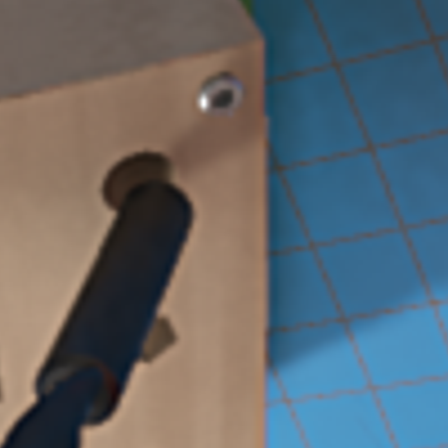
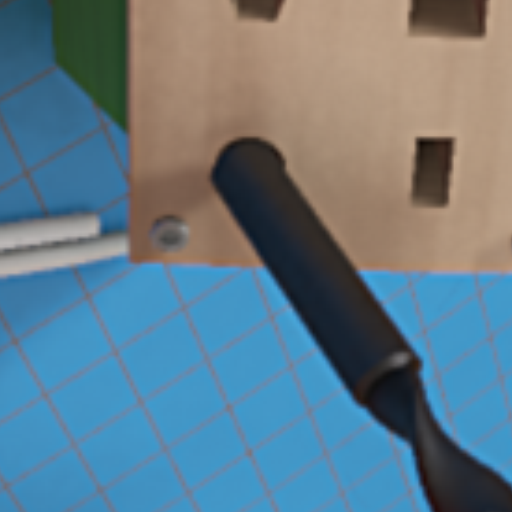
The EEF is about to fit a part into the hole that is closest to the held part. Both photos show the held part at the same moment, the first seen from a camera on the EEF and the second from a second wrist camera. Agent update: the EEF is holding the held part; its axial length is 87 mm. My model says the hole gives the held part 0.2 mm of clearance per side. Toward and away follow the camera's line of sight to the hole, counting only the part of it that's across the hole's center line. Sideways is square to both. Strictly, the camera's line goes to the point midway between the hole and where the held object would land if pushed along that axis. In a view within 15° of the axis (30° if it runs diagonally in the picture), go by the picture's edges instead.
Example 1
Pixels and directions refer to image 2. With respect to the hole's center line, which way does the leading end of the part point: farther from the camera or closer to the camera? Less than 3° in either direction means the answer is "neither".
closer
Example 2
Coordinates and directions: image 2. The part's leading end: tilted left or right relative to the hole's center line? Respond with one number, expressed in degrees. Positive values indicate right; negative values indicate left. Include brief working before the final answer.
Leading end at [238, 163]
50 mm back along its center line: [442, 459]
If it were straight, that would be at [228, 425]
The difference has a component of 221.9 px right
At about 10.07 px/mm, that's 221.9 / 10.07 = 22.0 mm
Its back end leans asin(22.0 / 50) = 26° that way, so its leading end points left
Final answer: -26
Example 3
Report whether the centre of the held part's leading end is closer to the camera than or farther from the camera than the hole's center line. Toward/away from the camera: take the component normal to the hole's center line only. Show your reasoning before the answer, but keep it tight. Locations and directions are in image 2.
Image 2: leading end at [238, 163], hole at [250, 167]
Image 1: leading end at [158, 210], hole at [139, 184]
Let g be the gap along the axis, d the offset away from image 2's camera, and s the offset to the right in image 2
s ≈ -1.4 mm
In image 2 it looks -0.5 mm out along the axis: 0.51 g + 0.86 d + 0.01 s = -0.5
In image 1 it looks 3.7 mm out along the axis: 0.63 g - 0.75 d - 0.22 s = 3.7
Solving: g = 2.8 mm, d = -2.2 mm
Final answer: closer
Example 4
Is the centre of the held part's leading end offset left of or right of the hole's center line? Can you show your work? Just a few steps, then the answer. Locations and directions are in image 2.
Leading end at [238, 163], hole at [250, 167]
Gap along the axis ≈ 2.8 mm
Pushed straight in, it lands at [239, 152]
Its miss has a component of 11.2 px left
Scale that way ≈ 7.94 px/mm
Offset = 11.2 / 7.94 = 1.4 mm
Final answer: left
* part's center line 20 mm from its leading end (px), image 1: [120, 297]
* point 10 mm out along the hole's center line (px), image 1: [163, 235]
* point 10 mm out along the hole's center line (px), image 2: [249, 209]
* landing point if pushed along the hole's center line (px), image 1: [152, 196]
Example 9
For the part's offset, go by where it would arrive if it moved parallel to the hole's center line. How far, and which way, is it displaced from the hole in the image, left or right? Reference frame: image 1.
0.7 mm right
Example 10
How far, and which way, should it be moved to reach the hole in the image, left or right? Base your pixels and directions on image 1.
0.7 mm left
